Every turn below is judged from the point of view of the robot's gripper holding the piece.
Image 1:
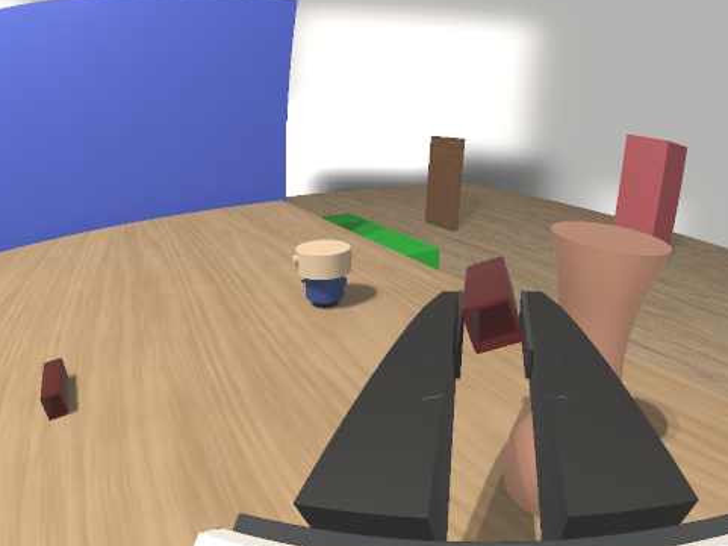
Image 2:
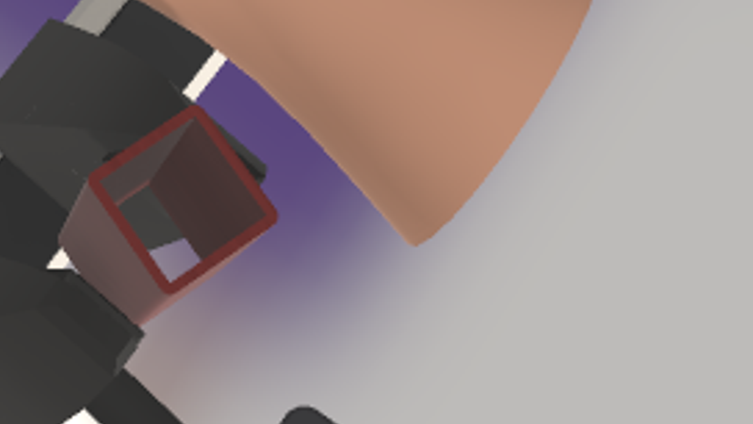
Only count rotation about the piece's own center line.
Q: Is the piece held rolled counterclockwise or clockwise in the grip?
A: Counterclockwise
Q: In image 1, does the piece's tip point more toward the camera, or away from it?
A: Away
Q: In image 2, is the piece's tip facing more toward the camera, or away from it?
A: Toward
